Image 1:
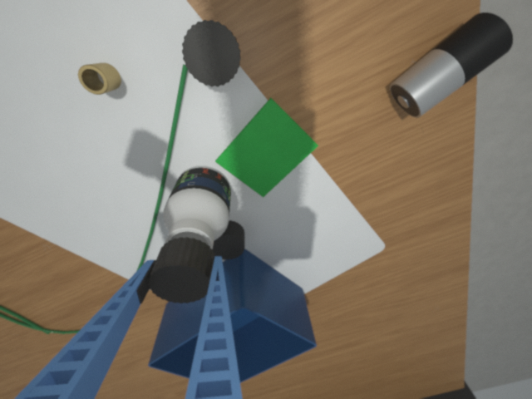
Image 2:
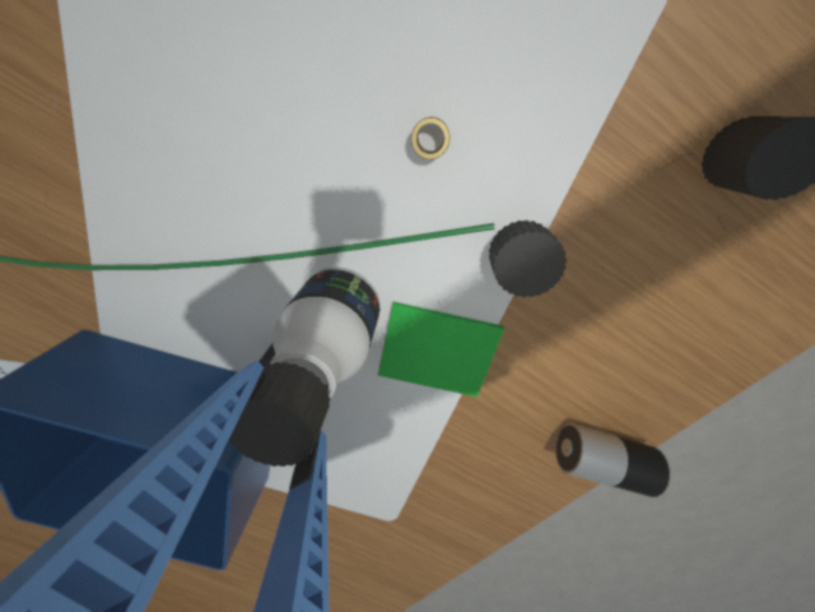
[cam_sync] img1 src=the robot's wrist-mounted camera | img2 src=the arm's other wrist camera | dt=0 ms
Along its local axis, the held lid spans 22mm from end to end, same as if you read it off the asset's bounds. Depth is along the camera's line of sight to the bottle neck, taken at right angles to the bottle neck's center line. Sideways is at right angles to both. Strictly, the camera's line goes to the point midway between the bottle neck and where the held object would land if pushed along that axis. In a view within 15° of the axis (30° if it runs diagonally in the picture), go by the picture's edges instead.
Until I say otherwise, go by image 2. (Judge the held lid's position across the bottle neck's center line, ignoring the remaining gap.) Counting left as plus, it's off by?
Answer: 1.3 mm
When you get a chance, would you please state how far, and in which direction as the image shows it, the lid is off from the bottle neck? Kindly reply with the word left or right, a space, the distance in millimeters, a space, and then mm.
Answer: left 1.3 mm
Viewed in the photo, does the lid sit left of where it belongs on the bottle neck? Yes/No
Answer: Yes
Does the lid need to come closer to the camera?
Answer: Yes.
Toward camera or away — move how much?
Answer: 2.3 mm toward the camera.
